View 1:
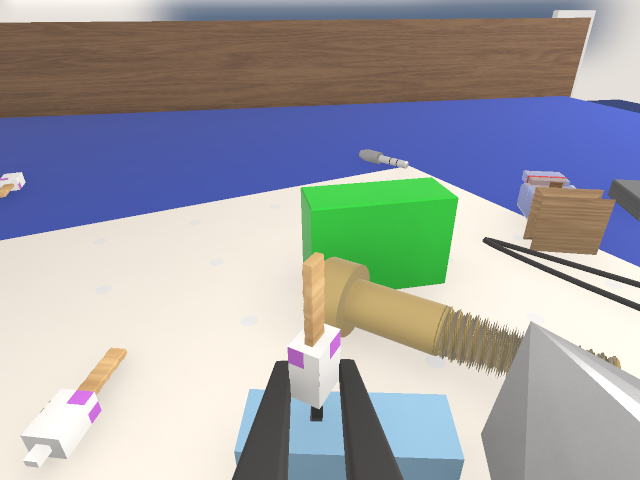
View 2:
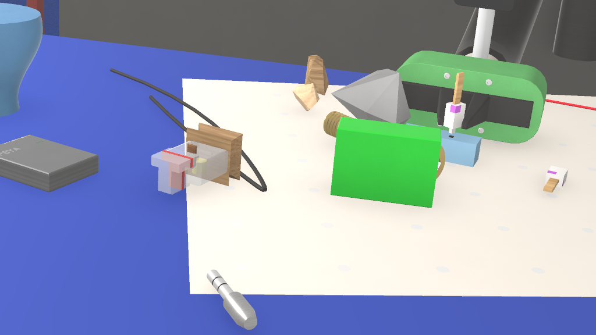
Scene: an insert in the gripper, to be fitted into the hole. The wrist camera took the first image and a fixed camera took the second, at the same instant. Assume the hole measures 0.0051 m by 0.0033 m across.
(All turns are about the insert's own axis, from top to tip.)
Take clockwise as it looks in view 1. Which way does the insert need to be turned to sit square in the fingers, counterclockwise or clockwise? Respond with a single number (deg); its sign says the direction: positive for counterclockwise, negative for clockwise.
30
